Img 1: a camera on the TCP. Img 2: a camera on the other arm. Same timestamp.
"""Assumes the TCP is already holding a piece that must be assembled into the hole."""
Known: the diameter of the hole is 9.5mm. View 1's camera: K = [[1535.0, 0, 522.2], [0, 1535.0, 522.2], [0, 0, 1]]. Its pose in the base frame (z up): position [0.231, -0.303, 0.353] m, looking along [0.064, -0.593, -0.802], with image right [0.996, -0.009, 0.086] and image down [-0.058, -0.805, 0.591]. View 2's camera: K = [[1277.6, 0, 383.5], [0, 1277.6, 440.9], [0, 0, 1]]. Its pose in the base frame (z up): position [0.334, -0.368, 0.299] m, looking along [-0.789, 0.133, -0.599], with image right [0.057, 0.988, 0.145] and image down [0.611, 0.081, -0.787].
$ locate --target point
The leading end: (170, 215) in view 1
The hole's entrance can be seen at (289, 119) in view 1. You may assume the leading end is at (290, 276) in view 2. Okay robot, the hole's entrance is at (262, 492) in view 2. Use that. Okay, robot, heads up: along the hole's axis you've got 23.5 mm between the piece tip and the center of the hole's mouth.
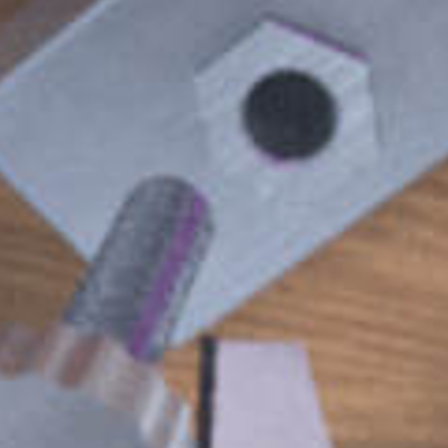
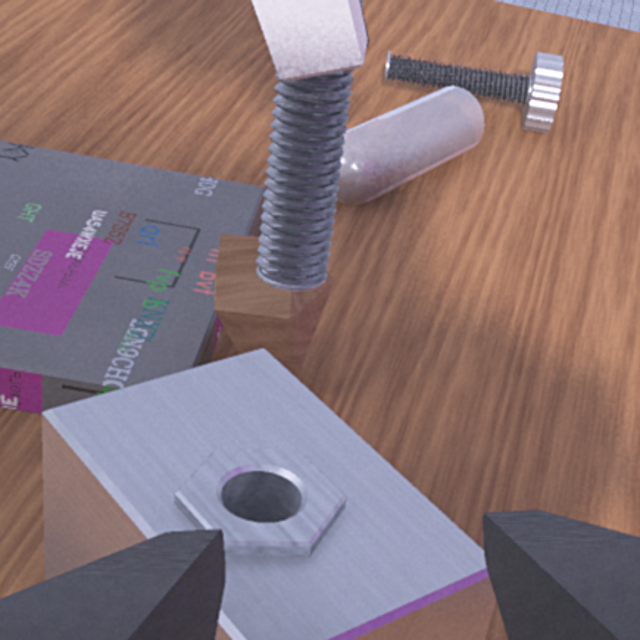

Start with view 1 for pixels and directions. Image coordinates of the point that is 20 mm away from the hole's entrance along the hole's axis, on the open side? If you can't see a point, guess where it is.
(281, 203)

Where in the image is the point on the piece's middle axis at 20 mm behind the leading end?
(117, 327)

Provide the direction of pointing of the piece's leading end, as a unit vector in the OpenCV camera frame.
[0.01, -0.59, 0.81]

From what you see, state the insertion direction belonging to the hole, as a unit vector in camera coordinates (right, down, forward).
[-0.09, -0.59, 0.80]

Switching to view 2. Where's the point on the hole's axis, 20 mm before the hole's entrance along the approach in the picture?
(278, 349)

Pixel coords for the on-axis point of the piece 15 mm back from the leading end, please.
(306, 146)

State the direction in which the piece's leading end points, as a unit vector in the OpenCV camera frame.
[-0.15, 0.84, 0.52]

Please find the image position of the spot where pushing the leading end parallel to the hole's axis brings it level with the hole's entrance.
(271, 443)

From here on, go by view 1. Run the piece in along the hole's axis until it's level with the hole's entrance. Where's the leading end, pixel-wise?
(193, 113)

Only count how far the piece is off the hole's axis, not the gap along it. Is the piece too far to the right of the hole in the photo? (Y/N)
N

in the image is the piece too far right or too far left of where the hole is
too far left

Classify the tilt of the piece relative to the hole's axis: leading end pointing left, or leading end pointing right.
right

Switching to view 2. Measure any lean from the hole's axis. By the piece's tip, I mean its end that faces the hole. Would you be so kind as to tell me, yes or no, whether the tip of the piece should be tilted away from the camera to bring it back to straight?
Yes

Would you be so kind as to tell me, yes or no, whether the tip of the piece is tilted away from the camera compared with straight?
No
